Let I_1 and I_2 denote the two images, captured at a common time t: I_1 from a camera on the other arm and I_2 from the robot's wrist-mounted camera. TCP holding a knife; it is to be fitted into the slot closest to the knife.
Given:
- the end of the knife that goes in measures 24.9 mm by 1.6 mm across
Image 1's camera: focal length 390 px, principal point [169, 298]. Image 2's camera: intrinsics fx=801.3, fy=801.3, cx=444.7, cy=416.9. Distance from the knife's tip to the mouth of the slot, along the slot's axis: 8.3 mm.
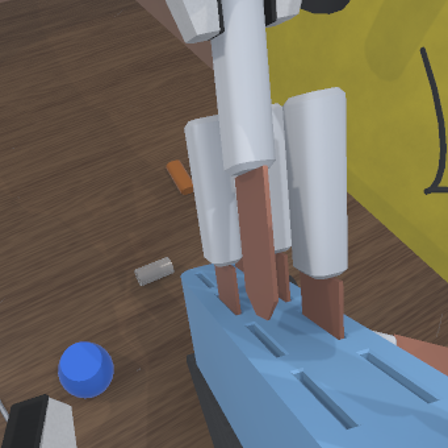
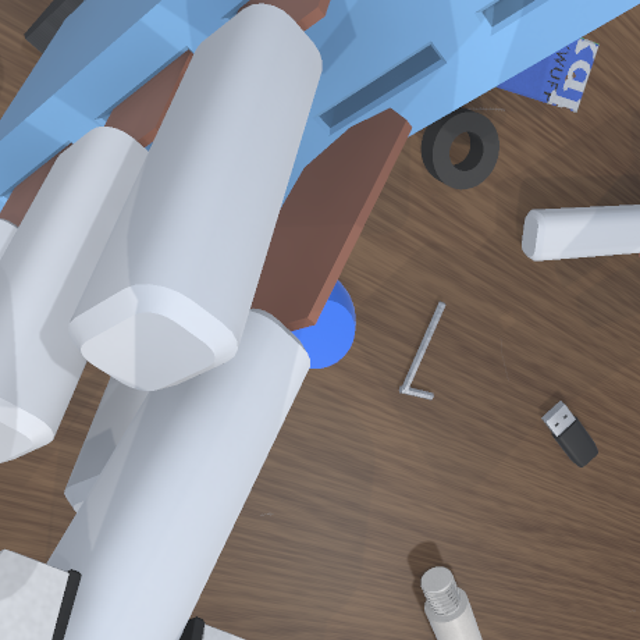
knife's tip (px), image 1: [262, 317]
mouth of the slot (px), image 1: [264, 337]
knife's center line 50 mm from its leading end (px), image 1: [249, 172]
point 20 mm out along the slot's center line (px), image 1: [259, 287]
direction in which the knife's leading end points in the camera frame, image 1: [0.13, 0.98, 0.18]
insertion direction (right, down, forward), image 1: [0.18, 0.91, 0.37]
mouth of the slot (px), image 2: [376, 91]
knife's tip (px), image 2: [371, 119]
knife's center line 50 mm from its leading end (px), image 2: [254, 336]
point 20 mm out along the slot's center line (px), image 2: [360, 162]
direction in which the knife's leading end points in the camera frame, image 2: [0.29, -0.81, 0.50]
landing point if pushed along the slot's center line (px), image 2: [377, 90]
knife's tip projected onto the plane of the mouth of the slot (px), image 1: [264, 337]
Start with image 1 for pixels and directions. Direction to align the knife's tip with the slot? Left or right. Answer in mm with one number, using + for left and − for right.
0
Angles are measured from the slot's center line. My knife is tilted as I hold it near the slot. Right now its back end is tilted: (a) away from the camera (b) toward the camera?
a
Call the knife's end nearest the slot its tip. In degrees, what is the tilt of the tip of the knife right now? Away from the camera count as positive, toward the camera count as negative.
-12°
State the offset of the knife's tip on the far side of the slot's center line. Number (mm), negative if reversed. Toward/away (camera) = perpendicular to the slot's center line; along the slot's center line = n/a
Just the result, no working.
0
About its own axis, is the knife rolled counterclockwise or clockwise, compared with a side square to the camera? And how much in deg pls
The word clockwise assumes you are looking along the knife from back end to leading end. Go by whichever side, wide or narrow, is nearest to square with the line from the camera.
counterclockwise, 22 degrees
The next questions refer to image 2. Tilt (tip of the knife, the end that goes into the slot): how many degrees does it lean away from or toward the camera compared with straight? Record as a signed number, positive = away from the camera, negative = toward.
-5°
